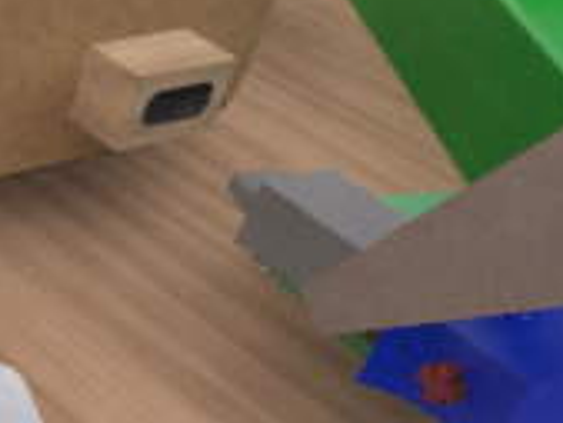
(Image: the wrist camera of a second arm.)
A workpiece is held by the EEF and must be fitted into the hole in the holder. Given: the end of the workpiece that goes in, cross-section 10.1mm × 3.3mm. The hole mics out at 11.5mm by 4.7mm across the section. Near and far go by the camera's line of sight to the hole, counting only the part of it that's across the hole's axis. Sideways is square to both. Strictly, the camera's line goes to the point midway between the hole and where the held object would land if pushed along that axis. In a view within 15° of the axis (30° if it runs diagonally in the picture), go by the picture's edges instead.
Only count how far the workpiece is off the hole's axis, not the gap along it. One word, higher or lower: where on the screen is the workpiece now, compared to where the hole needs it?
lower
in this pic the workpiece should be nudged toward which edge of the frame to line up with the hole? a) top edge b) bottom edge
a
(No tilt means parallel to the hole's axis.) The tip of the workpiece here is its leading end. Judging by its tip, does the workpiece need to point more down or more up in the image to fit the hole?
down
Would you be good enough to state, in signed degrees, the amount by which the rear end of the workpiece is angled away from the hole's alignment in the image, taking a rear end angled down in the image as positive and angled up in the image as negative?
+2°
